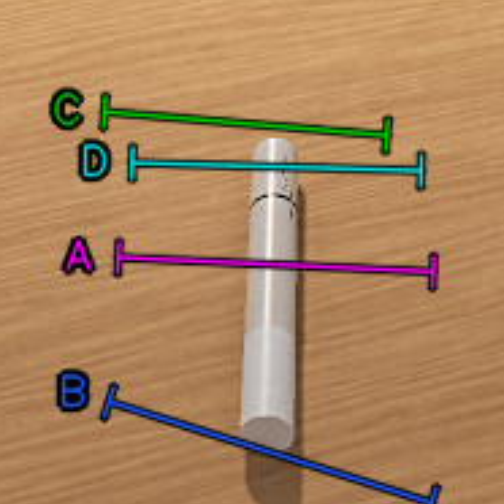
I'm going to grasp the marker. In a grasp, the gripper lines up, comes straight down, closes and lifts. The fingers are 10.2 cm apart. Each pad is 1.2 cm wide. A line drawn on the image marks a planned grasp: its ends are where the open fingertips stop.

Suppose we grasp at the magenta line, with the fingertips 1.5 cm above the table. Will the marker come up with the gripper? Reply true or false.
false
